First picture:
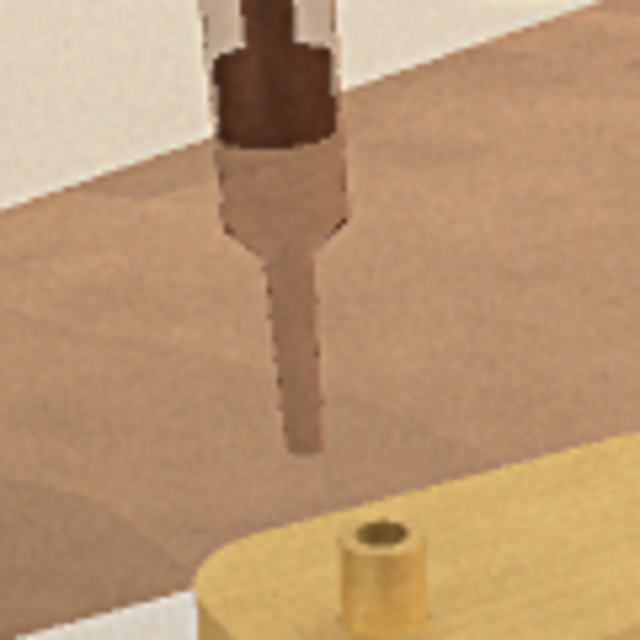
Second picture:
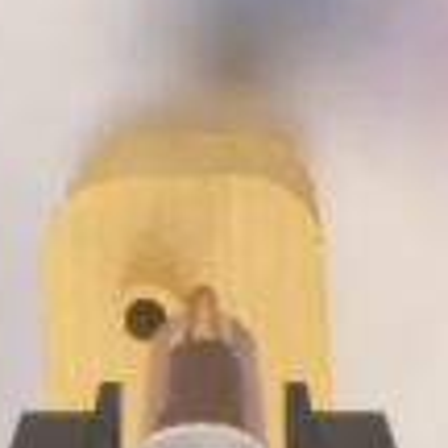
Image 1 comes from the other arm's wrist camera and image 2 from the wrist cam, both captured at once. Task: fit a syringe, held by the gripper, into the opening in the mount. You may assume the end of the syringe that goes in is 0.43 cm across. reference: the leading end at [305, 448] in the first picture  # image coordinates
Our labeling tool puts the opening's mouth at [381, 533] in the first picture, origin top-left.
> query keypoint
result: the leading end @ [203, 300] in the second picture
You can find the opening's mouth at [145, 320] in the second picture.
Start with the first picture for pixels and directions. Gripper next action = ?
Shift the syringe 6.5 mm to the right and 4.3 mm nearer to the camera. Then push it straight in.

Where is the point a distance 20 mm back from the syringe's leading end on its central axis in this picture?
[286, 226]

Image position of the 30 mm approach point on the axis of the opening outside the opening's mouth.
[374, 199]

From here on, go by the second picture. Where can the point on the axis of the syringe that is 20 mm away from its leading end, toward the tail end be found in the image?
[203, 363]

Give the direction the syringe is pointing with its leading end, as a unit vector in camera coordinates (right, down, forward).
[0.00, 0.00, 1.00]

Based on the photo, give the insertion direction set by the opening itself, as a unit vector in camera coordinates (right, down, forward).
[0.04, -0.02, 1.00]

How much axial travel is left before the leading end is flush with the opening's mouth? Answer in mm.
6.5 mm

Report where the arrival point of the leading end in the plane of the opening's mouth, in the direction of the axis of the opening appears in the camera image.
[205, 282]

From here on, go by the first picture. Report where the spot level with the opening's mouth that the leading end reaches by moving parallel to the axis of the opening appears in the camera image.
[308, 513]
